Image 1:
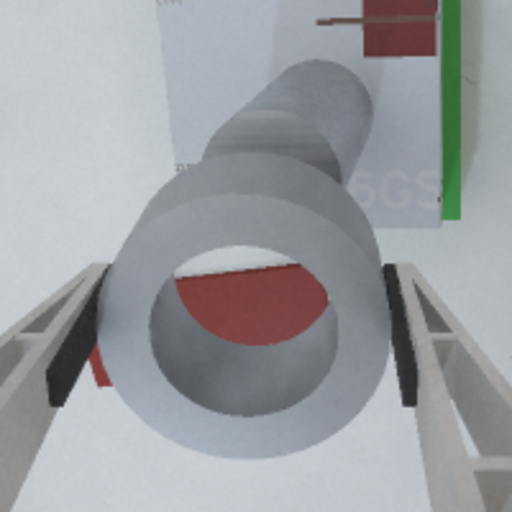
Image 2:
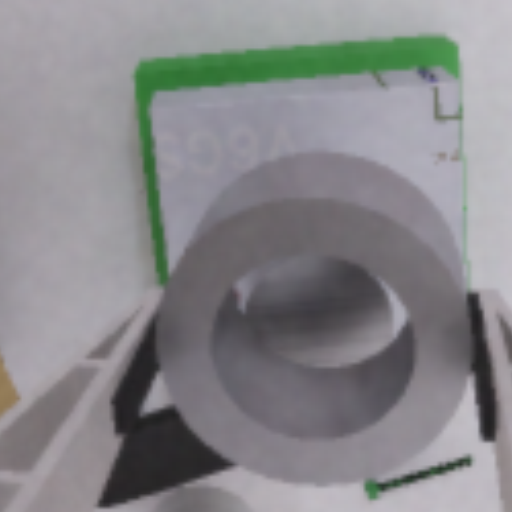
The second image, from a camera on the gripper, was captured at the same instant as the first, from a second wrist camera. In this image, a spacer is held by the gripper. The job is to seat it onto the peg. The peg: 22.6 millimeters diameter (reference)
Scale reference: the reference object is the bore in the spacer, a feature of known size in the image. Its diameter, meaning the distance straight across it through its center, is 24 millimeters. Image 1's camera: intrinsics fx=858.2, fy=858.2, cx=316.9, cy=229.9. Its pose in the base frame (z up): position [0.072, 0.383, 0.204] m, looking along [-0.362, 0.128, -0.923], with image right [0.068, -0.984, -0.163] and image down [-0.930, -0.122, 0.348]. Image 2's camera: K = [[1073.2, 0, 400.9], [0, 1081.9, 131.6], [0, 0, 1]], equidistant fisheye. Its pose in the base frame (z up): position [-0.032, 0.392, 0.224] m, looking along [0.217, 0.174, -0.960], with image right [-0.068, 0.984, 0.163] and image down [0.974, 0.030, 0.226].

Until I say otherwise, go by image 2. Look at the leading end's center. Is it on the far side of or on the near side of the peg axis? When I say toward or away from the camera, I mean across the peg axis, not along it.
near side

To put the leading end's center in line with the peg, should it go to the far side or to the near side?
far side

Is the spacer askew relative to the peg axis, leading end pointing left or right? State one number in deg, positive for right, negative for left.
9

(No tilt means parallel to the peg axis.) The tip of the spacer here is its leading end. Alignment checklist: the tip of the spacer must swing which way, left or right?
left

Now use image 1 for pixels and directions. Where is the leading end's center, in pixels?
(254, 273)

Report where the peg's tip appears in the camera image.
(270, 181)

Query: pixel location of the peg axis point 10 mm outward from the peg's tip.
(255, 201)

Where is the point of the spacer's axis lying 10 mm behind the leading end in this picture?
(249, 301)

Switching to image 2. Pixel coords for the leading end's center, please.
(324, 286)

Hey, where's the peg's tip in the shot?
(318, 327)

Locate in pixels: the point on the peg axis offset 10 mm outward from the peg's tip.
(324, 356)

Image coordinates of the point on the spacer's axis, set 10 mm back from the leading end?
(318, 316)

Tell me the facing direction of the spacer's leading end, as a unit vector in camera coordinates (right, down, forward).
[0.00, -0.24, 0.97]

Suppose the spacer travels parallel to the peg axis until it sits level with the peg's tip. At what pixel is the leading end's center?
(316, 257)

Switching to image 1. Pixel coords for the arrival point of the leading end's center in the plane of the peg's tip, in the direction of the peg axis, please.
(271, 245)

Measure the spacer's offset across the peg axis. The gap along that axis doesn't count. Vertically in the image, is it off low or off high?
Low

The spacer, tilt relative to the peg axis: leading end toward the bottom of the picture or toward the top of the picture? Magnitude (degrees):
1° down
